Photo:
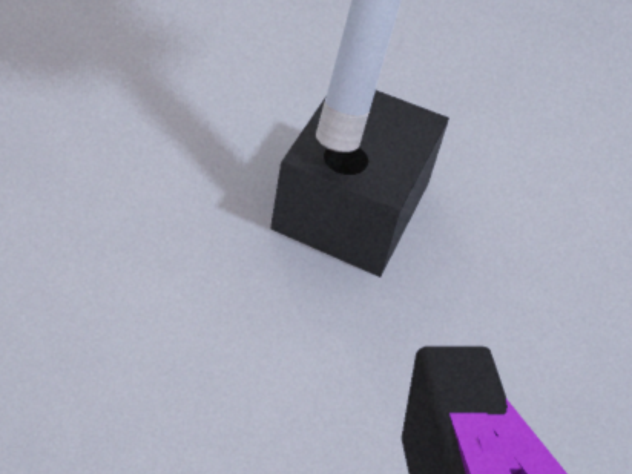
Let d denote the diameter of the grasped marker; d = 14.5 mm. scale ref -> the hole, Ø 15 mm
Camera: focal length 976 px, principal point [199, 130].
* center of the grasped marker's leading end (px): [336, 142]
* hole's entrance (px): [346, 158]
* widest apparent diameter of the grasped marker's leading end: 38 px
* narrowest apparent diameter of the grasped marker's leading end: 17 px
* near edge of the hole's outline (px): [342, 174]
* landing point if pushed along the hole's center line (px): [333, 157]
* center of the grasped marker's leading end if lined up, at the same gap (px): [349, 142]

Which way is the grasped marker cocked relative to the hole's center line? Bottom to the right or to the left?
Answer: left

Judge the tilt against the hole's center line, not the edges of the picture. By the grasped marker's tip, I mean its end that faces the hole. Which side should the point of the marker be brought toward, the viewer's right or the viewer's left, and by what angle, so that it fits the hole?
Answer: The viewer's right, 3°

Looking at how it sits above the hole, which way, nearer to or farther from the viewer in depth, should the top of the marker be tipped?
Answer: Toward the viewer

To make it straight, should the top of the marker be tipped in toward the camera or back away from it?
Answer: It should be tipped 18 degrees in toward the camera.
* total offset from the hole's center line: 4 mm
